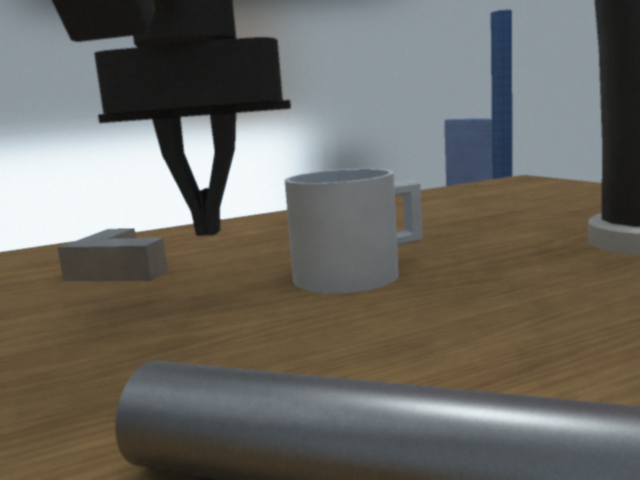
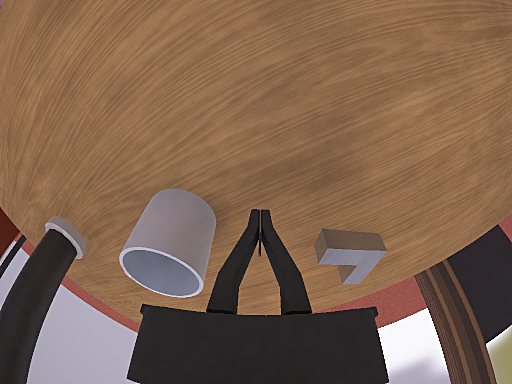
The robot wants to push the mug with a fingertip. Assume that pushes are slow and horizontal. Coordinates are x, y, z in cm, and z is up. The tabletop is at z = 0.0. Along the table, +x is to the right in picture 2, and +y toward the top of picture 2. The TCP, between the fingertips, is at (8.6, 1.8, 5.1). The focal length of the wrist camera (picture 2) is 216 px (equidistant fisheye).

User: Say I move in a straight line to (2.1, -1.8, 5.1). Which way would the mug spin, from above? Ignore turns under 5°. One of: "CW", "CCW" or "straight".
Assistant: straight
